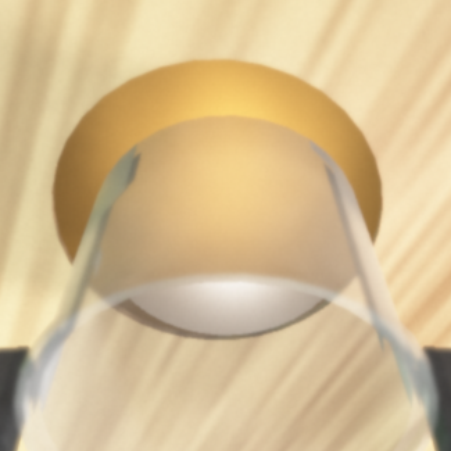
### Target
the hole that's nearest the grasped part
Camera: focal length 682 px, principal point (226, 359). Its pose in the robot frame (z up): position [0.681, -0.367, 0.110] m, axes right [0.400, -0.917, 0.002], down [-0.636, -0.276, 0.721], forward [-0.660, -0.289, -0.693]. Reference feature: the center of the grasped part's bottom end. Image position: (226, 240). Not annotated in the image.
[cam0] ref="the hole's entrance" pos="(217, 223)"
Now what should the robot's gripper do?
It's lined up and straight, so push it straight in.
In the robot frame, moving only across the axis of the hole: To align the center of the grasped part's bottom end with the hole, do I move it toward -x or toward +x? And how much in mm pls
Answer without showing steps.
0 mm
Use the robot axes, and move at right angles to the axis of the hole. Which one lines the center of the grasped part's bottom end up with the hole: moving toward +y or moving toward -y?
+y
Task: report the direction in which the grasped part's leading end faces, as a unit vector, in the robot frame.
[0.00, 0.00, -1.00]
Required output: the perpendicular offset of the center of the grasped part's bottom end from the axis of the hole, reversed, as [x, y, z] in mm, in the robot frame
[0.3, 1.7, 0.0]
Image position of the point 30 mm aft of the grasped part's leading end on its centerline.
(226, 377)
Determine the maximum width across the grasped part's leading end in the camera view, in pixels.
266 px
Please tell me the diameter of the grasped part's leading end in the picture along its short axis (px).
218 px
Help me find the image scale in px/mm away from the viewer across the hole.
5.1
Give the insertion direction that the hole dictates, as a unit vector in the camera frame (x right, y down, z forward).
[0.00, -0.72, 0.69]
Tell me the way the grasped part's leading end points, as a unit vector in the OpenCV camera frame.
[0.00, -0.72, 0.69]
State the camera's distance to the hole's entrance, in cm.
11.5 cm
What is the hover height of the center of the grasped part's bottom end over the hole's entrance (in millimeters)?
3 mm
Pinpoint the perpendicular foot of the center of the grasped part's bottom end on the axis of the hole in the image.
(217, 235)
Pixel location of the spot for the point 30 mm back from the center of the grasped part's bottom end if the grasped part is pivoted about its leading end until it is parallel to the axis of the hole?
(226, 376)
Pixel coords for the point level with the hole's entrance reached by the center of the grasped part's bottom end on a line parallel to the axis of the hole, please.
(226, 228)
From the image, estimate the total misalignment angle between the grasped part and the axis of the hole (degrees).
0 degrees
